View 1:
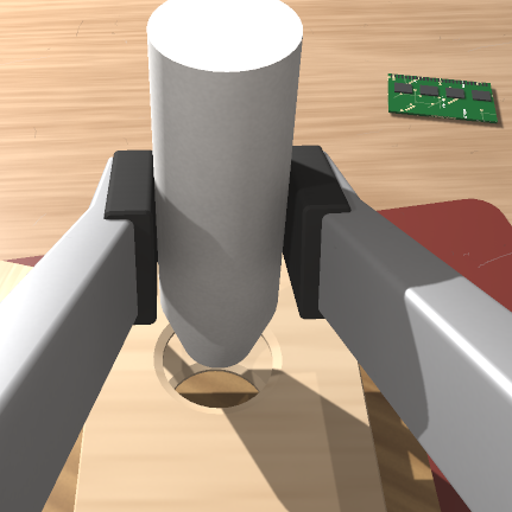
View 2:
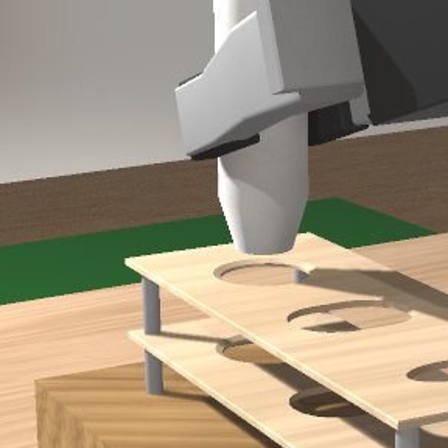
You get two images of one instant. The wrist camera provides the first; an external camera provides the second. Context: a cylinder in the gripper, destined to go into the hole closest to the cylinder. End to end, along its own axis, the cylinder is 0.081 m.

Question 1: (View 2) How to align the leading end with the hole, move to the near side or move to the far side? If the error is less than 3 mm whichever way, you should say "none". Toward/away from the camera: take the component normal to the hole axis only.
none
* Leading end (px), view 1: (217, 337)
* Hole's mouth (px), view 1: (217, 356)
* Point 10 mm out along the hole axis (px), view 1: (218, 328)
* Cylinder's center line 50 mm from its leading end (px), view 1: (221, 170)
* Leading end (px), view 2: (264, 247)
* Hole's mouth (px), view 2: (265, 271)
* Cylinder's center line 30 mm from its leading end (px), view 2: (262, 141)
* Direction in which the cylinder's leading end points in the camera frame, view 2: [0.03, 0.97, 0.22]
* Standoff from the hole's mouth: 7 mm
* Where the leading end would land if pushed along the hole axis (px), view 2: (265, 271)
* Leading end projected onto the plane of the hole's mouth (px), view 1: (217, 356)
